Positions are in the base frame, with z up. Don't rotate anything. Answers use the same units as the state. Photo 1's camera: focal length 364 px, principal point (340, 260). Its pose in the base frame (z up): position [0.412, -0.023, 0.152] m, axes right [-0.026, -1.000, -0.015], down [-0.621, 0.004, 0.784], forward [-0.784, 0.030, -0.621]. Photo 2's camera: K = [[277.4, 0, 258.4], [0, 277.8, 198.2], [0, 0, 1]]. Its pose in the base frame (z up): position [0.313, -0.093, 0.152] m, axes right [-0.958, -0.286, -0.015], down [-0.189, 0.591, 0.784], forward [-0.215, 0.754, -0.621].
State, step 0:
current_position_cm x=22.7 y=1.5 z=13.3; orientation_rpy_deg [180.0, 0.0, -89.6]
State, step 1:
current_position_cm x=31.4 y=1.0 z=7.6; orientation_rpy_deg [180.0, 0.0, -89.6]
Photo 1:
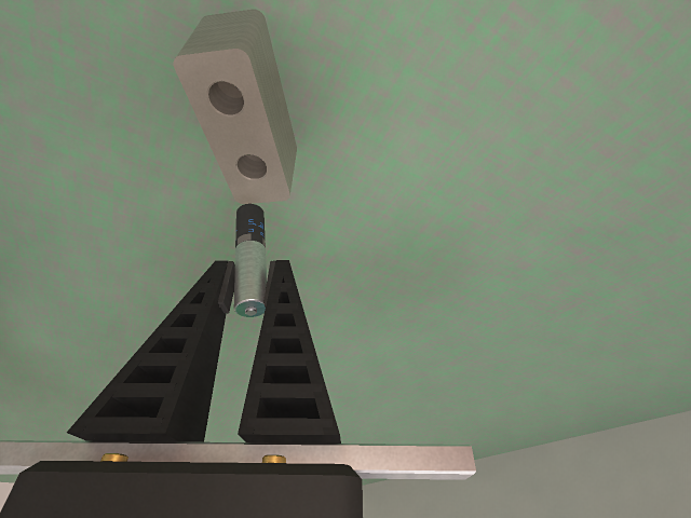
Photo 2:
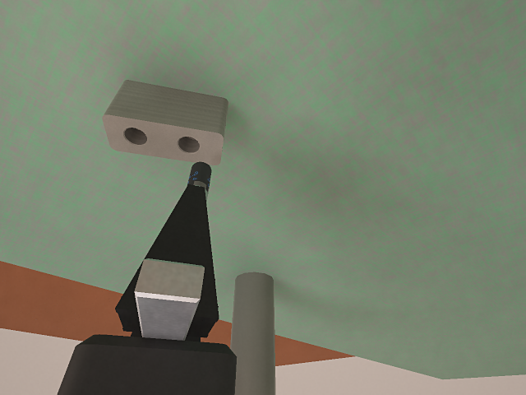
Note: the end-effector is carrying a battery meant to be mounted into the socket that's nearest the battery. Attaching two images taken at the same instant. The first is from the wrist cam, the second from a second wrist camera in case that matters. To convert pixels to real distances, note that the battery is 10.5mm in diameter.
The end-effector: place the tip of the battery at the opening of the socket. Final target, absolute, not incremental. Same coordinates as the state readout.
x=32.3 y=1.0 z=6.0

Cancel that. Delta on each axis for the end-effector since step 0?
x=8.7 y=-0.5 z=-5.7

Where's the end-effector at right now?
x=31.4 y=1.0 z=7.6
